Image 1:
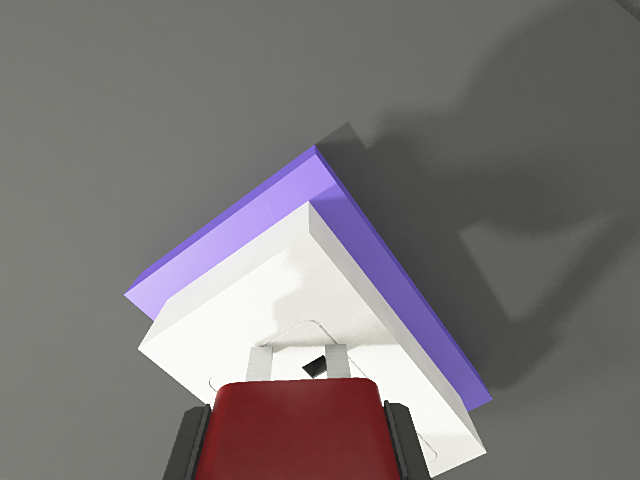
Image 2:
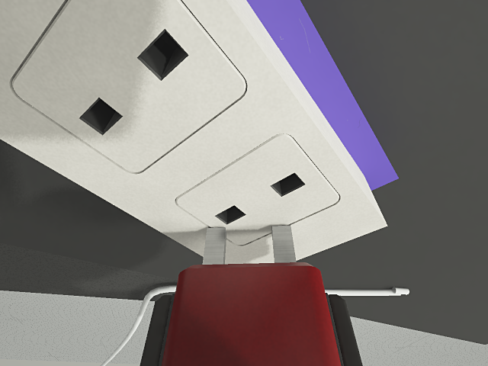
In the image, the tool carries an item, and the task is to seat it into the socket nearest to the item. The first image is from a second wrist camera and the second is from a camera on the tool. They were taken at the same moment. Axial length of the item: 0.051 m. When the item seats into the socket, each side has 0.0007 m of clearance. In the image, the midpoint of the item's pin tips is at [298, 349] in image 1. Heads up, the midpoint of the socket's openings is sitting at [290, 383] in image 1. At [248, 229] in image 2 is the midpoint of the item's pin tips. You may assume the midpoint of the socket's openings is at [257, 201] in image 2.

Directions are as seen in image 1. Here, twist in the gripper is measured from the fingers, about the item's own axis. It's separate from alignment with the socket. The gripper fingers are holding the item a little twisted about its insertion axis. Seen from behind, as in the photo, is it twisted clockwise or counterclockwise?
Counterclockwise
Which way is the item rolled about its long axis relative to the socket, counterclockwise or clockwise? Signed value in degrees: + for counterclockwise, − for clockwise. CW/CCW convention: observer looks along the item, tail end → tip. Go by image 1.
-36
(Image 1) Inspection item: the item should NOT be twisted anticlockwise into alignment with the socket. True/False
False
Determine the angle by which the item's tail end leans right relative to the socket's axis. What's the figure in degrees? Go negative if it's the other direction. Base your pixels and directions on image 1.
1
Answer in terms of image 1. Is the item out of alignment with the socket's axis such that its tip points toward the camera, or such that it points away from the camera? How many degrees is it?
Toward, 1 degree
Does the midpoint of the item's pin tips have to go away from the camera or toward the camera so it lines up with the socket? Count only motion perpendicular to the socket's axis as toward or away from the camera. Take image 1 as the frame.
Away
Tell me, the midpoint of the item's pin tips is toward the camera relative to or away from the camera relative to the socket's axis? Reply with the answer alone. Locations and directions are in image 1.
Toward
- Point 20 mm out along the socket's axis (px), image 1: [287, 441]
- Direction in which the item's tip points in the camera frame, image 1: [-0.05, -0.44, 0.90]
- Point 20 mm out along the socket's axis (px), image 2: [260, 259]
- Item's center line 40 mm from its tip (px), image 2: [250, 364]
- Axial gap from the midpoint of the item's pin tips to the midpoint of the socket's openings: 0 mm
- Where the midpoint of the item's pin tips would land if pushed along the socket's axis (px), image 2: [248, 228]
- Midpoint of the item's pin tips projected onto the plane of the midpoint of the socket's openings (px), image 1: [298, 348]
